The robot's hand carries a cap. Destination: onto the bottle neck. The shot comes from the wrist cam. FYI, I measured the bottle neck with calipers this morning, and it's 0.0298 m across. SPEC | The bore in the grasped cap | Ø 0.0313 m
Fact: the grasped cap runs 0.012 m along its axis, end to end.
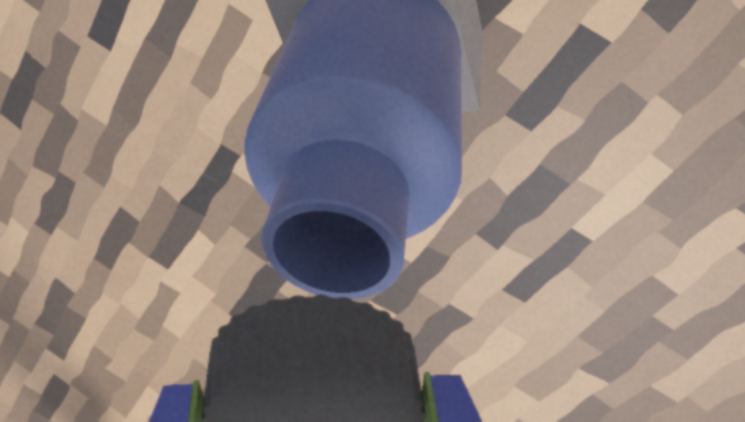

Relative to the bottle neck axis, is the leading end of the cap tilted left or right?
left

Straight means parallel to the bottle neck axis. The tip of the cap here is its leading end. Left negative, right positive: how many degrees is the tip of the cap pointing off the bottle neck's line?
-12°

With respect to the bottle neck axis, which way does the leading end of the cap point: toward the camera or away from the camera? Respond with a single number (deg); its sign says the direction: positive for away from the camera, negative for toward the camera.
0

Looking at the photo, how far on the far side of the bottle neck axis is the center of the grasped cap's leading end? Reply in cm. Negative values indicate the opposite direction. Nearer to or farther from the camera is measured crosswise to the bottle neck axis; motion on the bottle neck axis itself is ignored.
0.2

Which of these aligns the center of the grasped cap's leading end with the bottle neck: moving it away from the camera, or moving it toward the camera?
toward

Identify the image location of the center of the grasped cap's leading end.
[311, 356]

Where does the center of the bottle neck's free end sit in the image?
[330, 254]

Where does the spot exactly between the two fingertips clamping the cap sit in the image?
[312, 394]

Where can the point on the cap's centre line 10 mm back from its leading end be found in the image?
[313, 413]

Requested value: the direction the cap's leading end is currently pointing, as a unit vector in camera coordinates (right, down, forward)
[-0.01, -0.60, 0.80]

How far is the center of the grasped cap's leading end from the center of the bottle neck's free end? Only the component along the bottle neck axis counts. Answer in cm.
2.2 cm

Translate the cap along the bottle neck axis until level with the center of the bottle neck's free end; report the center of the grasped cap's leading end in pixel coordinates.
[331, 261]

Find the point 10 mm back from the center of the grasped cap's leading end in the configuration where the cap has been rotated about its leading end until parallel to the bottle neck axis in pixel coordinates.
[300, 410]
